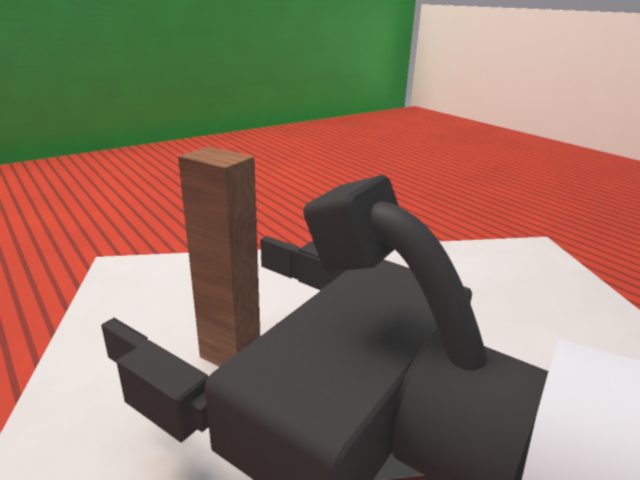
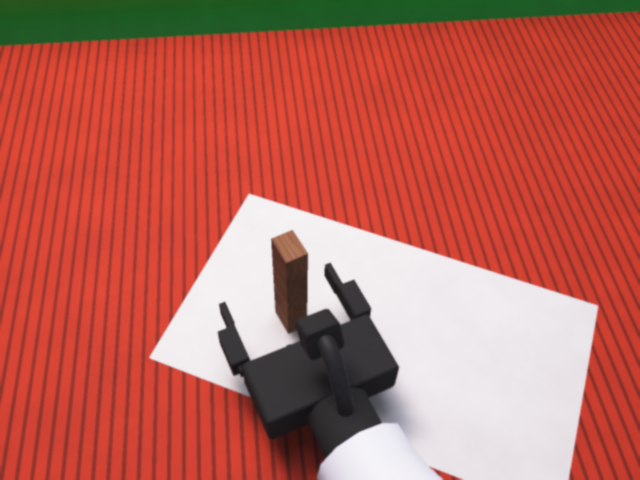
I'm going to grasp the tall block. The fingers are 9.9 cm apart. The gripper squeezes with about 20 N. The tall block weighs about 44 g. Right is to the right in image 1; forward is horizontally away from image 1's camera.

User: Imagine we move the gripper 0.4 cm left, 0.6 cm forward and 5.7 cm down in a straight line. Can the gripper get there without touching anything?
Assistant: No
